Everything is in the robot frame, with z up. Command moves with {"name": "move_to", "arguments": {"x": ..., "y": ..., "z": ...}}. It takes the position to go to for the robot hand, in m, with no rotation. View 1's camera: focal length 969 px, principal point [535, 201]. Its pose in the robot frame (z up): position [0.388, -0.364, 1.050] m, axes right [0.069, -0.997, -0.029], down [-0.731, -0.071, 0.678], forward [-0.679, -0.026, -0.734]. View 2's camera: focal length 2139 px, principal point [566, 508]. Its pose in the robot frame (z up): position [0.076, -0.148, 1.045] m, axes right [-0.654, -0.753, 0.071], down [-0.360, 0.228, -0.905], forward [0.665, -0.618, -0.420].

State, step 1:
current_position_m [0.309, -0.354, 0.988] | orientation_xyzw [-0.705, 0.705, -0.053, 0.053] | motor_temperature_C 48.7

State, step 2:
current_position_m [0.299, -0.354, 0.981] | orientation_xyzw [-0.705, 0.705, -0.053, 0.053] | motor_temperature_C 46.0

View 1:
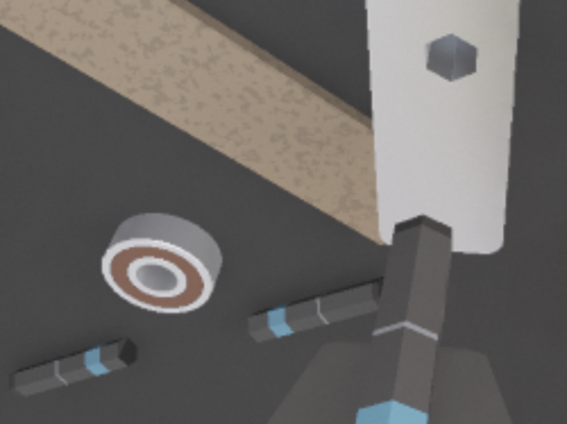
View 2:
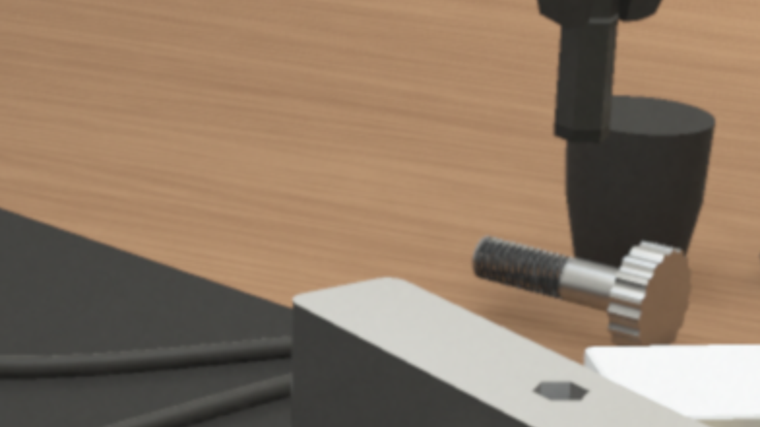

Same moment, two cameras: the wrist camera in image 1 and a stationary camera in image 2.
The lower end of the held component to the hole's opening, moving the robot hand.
{"name": "move_to", "arguments": {"x": 0.299, "y": -0.354, "z": 0.941}}
